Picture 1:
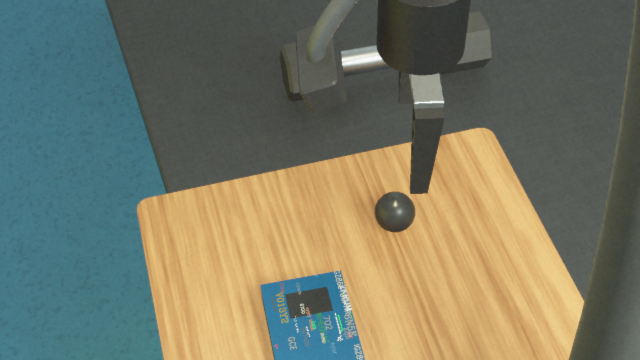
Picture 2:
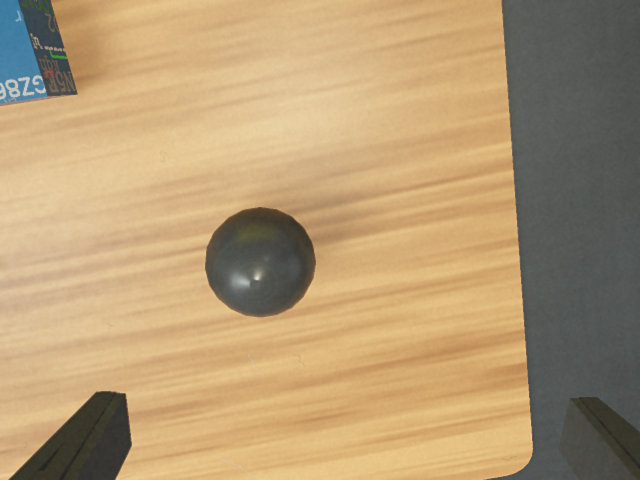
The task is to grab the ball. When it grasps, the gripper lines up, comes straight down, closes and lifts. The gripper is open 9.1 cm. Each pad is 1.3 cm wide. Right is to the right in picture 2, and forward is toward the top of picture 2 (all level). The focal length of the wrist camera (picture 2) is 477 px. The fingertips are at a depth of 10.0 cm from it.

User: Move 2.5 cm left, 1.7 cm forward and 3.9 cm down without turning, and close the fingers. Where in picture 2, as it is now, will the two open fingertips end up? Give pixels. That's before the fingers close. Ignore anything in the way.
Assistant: (81, 272) and (413, 278)

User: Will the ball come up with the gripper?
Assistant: No
